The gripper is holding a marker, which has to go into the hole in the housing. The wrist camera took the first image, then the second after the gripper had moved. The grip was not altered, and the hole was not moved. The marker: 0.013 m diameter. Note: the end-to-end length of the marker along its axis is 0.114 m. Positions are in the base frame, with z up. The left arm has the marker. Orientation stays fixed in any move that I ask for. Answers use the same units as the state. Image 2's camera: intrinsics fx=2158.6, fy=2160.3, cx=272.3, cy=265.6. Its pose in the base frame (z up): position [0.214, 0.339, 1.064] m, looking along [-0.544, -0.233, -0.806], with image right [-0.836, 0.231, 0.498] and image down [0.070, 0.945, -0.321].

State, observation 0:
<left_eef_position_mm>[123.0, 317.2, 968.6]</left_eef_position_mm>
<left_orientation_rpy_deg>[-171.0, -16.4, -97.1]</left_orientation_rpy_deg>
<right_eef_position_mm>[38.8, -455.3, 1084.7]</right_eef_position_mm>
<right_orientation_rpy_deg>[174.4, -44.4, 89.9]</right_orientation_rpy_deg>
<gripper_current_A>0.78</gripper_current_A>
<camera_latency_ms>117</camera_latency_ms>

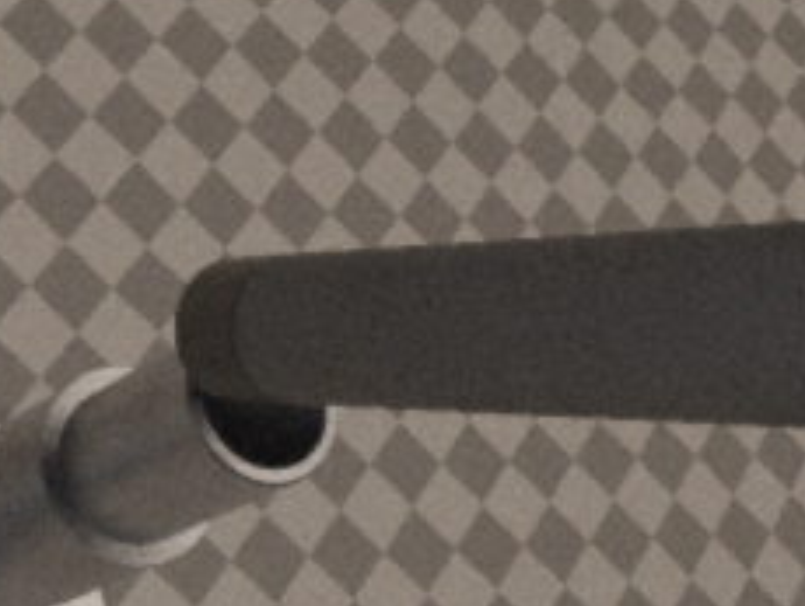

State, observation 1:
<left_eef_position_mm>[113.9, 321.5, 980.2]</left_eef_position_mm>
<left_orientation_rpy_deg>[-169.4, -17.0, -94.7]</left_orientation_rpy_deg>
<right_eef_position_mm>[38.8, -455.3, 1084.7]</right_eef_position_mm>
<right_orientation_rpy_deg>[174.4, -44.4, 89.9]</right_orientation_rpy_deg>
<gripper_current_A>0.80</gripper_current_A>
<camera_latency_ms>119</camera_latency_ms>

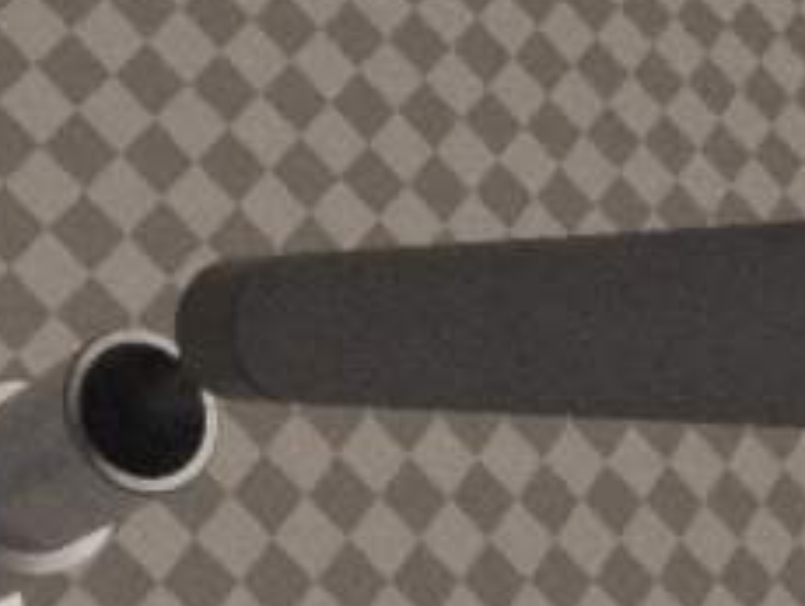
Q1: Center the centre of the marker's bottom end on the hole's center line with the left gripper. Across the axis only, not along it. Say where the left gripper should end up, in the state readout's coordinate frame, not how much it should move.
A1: [115.8, 324.5, 980.2]
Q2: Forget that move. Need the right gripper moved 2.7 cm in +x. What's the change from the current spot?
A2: [27.0, 0.0, 0.0]
